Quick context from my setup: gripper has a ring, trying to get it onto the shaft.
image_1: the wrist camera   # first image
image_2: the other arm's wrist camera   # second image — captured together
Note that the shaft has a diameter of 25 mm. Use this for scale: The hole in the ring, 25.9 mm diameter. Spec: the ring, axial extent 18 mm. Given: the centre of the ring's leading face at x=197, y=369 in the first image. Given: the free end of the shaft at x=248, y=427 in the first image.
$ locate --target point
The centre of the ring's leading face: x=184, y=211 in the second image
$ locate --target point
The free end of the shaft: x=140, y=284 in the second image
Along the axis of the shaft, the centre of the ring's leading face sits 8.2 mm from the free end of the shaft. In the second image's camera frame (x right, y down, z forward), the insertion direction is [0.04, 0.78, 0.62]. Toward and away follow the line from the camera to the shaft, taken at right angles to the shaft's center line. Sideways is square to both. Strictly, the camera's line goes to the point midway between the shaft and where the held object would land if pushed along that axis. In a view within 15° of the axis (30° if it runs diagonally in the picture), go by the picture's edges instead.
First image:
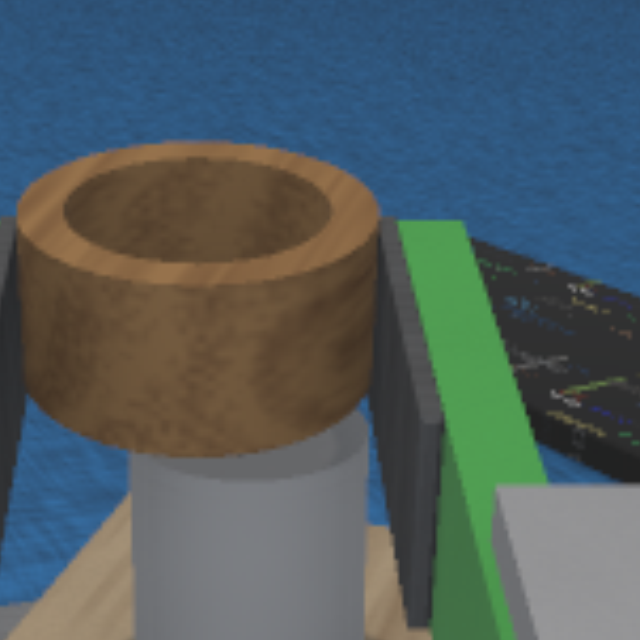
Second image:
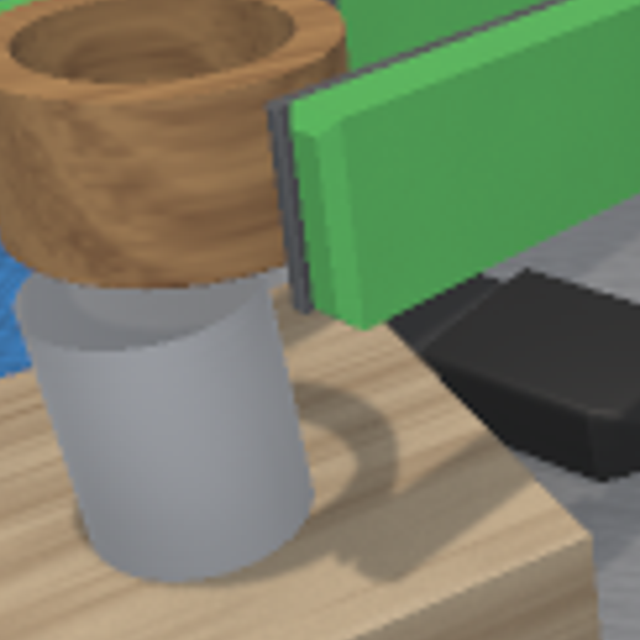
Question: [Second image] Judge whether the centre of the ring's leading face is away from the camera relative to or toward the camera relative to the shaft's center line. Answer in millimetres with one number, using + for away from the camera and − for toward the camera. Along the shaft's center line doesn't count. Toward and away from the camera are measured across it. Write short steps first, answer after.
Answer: The second image: leading end at x=184, y=211, shaft at x=140, y=284
The first image: leading end at x=197, y=369, shaft at x=248, y=427
Let g be the gap along the axis, d the offset away from the second image's camera, and s the offset to the right in the second image
s ≈ 5.9 mm
In the second image it looks 6.0 mm out along the axis: 0.88 g + 0.48 d - 0.01 s = 6.0
In the first image it looks -5.1 mm across the axis (right is positive): 0.86 d - 0.51 s = -5.1
Solving: g = 8.2 mm, d = -2.4 mm
So: -2.4
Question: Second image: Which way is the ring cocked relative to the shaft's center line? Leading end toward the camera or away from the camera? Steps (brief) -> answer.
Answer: If it were straight, the ring would be seen about 63° from end-on
It's seen about 67° from end-on
Its back end leans 67 - 63 = 4° away from the camera, so its leading end points toward the camera
So: toward
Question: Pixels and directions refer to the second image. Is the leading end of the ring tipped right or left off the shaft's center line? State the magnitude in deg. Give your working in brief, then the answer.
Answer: Leading end at x=184, y=211
10 mm back along its center line: x=168, y=114
If it were straight, that would be at x=161, y=117
The difference has a component of 7.6 px right
At about 10.8 px/mm, that's 7.6 / 10.8 = 0.7 mm
Its back end leans asin(0.7 / 10) = 4° that way, so its leading end points left
So: left, 4°
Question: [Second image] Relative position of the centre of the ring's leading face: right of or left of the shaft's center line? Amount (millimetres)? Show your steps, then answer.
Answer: Leading end at x=184, y=211, shaft at x=140, y=284
Gap along the axis ≈ 8.2 mm
Pushed straight on, it lands at x=202, y=283
Its miss has a component of 60.1 px right
Scale that way ≈ 10.14 px/mm
Offset = 60.1 / 10.14 = 5.9 mm
So: right, 5.9 mm
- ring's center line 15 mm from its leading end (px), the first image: x=197, y=233
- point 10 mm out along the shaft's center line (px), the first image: x=248, y=338
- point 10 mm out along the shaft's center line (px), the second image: x=116, y=196
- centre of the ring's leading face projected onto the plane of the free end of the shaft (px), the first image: x=198, y=443
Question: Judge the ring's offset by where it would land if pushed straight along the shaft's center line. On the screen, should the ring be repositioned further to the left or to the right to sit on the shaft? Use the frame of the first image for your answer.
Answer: It should be repositioned further to the right.
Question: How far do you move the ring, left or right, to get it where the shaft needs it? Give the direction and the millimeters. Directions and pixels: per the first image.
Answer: 5.2 mm right
